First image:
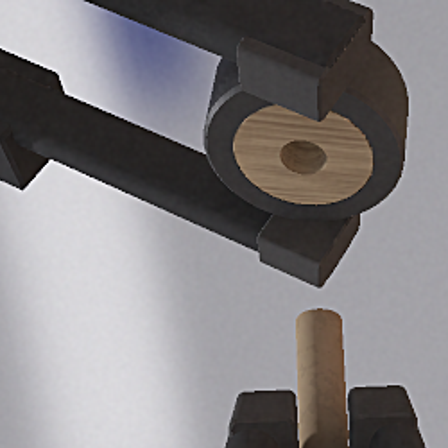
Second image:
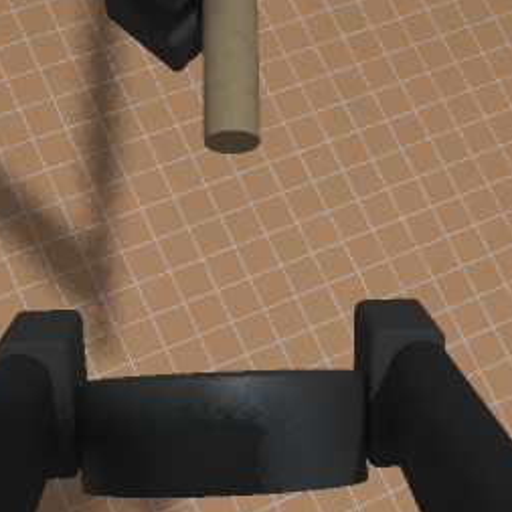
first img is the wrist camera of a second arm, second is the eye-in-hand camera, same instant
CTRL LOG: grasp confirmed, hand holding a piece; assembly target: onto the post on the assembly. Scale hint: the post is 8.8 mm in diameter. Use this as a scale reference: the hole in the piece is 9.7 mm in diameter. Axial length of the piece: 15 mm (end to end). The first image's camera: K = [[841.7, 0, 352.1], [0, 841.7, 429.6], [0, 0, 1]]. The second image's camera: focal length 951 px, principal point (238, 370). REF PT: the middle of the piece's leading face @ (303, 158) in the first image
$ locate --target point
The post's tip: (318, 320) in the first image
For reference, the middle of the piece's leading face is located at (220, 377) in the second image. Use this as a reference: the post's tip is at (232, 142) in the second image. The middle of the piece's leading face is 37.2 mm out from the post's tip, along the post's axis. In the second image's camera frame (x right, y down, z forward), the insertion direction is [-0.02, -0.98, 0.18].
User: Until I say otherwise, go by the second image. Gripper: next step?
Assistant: Tilt the piece's back end 8.1° nearer to the camera, pivoting on its leading end. Move the piece 2 mm to the right and 2 mm further from the camera. Then push it straight on.
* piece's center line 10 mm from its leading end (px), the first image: (308, 121)
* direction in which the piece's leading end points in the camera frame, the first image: [-0.09, 0.90, -0.42]
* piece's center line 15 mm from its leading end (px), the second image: (224, 480)
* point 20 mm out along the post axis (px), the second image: (234, 267)
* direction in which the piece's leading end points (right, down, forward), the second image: [-0.04, -1.00, 0.04]
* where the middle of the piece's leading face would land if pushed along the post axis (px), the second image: (217, 137)
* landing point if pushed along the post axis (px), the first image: (309, 314)
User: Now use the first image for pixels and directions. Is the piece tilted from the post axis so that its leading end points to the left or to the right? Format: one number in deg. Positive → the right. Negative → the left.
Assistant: -8.1
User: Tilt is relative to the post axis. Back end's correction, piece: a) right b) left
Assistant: b
